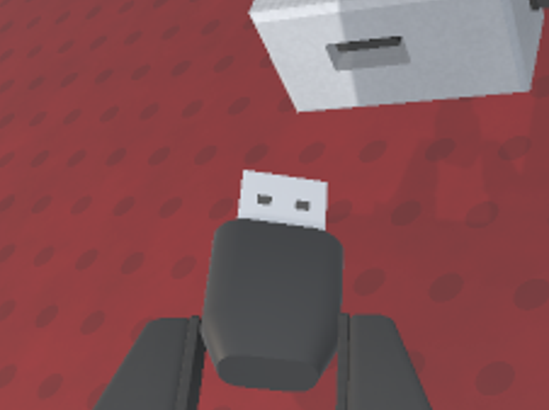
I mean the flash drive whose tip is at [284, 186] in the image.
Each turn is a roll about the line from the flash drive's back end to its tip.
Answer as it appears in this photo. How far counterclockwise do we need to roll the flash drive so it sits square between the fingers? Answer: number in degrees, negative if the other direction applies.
12
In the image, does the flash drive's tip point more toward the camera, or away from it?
away
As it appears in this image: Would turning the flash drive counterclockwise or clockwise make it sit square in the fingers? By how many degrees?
counterclockwise, 12 degrees
